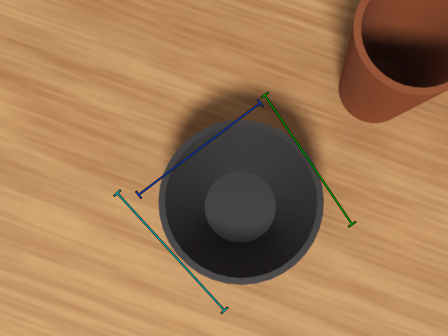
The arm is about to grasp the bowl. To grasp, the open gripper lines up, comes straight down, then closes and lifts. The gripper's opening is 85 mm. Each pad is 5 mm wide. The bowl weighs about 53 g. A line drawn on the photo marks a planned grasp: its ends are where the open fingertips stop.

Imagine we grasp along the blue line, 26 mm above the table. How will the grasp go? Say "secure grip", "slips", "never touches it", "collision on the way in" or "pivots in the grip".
slips
